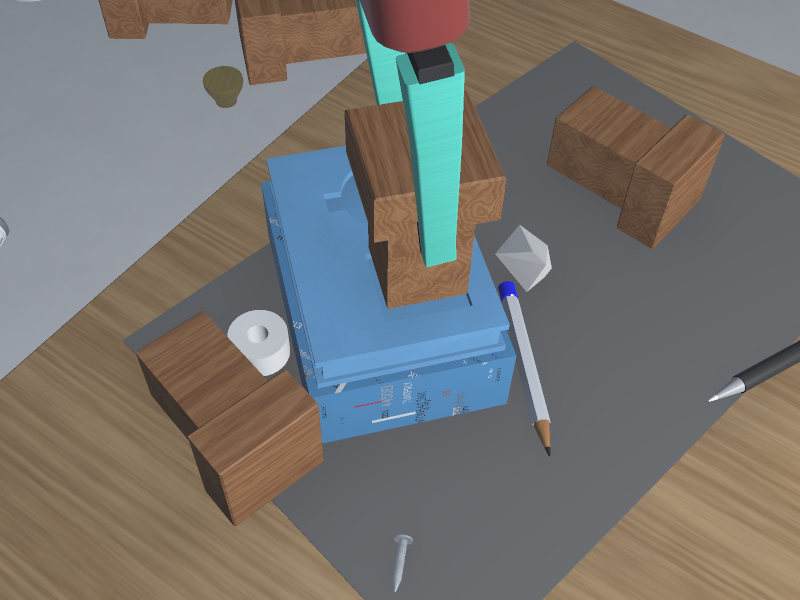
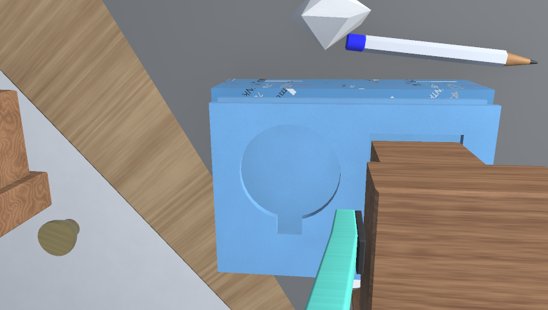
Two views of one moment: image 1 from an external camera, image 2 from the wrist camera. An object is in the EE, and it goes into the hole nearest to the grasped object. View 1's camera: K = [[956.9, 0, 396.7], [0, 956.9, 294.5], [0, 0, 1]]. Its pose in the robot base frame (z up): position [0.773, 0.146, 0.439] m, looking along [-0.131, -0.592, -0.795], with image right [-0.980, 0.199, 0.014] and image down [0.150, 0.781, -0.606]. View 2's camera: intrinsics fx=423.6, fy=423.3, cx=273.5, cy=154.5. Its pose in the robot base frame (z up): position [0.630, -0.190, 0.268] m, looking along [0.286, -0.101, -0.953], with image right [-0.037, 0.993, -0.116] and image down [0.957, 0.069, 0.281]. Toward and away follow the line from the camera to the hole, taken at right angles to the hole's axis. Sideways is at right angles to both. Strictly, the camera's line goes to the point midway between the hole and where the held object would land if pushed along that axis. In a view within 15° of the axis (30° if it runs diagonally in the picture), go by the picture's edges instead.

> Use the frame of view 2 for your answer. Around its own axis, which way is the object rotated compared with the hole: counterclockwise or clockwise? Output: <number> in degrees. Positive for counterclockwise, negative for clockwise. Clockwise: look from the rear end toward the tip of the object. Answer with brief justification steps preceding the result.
Across its tip, its midline runs from [371, 179] to [451, 182]
Matched to the hole, that would run from [371, 179] to [451, 182]
So it's rolled about 0°
Answer: 0

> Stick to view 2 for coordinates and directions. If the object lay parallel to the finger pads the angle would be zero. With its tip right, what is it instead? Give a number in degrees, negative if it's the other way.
0
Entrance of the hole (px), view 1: [417, 279]
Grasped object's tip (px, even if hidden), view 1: [416, 271]
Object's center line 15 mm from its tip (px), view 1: [417, 252]
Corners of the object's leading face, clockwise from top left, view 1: [371, 249], [443, 236], [464, 293], [389, 308]
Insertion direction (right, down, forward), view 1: [-0.01, 0.61, 0.80]
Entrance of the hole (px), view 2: [412, 177]
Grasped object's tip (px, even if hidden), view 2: [411, 180]
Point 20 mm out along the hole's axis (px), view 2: [421, 191]
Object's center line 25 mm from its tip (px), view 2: [422, 200]
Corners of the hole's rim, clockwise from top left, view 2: [369, 133], [463, 135], [453, 219], [365, 216]
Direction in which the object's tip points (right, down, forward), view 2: [0.12, -0.28, 0.95]
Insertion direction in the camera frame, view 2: [0.12, -0.28, 0.95]
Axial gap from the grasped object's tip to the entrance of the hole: 4.6 mm
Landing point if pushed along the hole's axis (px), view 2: [409, 177]
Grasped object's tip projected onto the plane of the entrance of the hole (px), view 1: [416, 277]

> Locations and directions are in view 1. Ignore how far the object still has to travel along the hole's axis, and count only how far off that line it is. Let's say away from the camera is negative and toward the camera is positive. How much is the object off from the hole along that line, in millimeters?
-1.4 mm

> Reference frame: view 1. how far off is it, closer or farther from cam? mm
farther, 1.4 mm
